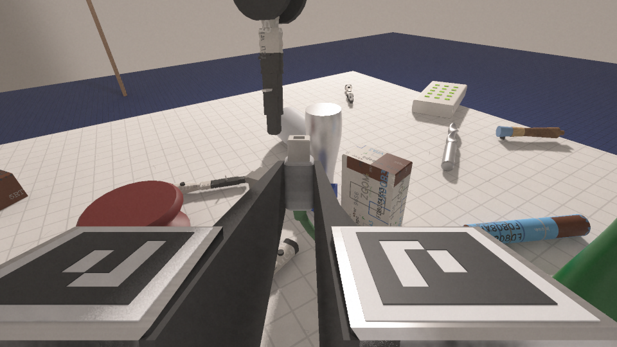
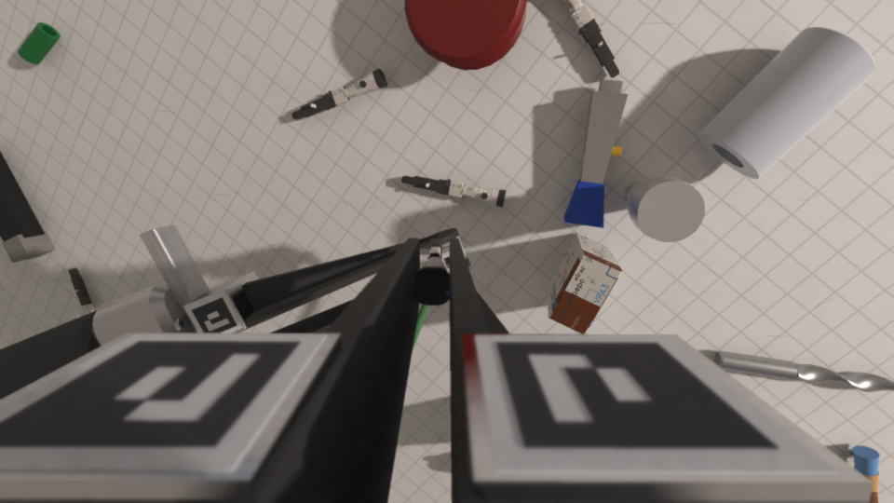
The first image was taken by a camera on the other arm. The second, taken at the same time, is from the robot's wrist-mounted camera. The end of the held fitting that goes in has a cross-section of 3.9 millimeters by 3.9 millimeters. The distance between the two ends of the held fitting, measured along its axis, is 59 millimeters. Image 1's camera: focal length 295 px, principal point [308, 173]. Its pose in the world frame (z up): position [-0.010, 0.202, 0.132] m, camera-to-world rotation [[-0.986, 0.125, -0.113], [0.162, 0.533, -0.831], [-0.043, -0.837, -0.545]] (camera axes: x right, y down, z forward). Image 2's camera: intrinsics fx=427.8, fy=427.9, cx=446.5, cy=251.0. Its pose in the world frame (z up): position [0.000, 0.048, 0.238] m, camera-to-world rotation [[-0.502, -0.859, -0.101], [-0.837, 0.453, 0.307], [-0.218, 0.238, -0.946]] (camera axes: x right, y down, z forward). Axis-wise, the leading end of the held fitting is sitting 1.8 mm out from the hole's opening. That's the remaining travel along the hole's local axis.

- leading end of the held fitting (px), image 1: [274, 134]
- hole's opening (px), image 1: [299, 137]
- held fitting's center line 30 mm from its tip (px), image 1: [271, 47]
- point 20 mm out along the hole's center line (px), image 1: [298, 83]
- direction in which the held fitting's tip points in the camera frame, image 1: [0.00, 0.94, 0.35]
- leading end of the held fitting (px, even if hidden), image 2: [436, 242]
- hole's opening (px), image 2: [449, 261]
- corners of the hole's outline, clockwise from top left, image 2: [442, 258], [453, 254], [457, 264], [446, 268]
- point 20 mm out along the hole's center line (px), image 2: [450, 275]
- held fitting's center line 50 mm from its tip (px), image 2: [433, 277]
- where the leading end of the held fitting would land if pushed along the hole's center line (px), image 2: [436, 242]
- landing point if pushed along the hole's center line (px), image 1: [274, 138]
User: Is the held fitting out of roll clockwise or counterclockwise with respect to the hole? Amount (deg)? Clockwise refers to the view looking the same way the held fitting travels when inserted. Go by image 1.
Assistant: clockwise, 22°
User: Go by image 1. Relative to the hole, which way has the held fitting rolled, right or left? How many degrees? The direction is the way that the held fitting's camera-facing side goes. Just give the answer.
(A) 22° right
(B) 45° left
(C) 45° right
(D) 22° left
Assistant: D
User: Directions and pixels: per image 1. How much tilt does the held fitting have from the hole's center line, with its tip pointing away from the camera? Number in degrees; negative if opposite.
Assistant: 0
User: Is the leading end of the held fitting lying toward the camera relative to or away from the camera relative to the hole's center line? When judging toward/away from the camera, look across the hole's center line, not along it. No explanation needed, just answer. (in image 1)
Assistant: toward
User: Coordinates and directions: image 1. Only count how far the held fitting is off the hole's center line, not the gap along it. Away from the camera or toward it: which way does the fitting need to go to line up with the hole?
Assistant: away
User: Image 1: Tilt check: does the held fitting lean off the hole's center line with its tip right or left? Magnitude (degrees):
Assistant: 0°
